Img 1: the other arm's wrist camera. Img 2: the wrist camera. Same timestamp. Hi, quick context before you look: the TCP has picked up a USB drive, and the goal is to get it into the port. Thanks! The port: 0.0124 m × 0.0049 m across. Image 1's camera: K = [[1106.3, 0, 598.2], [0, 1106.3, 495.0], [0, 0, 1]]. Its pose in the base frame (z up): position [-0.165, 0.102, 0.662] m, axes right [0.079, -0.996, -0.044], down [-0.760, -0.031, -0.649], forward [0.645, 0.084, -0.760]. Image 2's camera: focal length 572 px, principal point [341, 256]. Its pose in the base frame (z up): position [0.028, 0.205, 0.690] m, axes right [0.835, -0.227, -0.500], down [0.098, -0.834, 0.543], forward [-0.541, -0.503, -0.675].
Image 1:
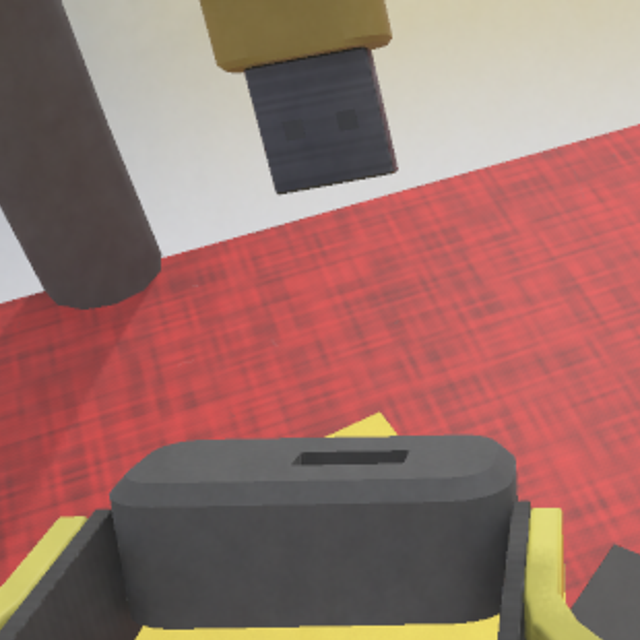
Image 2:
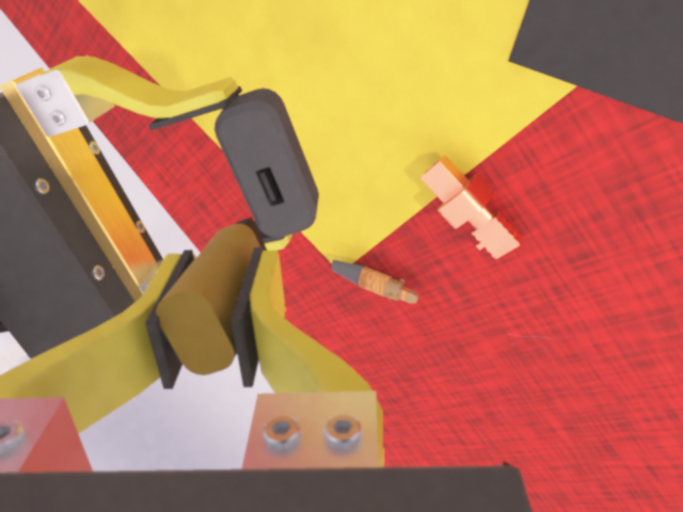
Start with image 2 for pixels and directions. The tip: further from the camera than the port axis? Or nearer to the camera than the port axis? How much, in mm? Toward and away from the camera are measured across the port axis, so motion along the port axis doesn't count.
2.0 mm further

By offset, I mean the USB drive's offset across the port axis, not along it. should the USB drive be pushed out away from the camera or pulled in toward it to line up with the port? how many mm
pulled in toward the camera, 2.0 mm

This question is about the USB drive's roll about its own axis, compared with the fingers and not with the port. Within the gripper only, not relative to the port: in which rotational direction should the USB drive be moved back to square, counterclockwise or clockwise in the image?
Clockwise

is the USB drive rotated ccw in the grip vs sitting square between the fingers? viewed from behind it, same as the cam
yes

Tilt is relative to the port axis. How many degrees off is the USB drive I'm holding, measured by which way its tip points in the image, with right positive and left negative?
5°

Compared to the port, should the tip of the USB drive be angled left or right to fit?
Left.

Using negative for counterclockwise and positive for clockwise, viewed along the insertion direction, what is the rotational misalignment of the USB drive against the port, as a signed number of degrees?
-3°

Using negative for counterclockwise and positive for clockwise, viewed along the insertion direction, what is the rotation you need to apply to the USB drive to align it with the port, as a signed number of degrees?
+3°

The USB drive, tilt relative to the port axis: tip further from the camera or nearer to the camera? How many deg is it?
7° further

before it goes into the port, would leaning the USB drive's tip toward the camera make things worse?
no
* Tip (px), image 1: [338, 183]
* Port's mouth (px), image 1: [351, 457]
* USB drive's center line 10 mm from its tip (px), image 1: [313, 79]
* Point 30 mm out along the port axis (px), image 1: [324, 177]
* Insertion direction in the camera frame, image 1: [0.02, 0.94, 0.34]
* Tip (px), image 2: [253, 239]
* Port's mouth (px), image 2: [270, 187]
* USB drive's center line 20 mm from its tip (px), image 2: [235, 269]
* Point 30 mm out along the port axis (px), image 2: [255, 233]
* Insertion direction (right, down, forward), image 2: [0.02, -0.50, 0.86]
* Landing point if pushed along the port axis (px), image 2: [268, 193]
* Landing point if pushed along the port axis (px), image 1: [364, 460]
